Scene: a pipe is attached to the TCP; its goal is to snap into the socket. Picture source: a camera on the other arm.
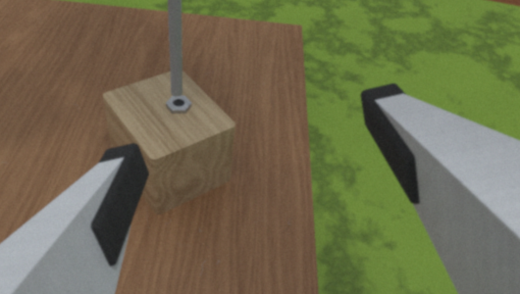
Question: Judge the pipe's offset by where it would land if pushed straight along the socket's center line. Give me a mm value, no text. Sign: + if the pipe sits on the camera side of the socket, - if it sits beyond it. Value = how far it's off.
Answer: 6
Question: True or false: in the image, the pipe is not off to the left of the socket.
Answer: False
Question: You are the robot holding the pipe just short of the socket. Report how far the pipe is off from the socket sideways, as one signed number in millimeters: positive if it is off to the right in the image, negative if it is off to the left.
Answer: -1 mm
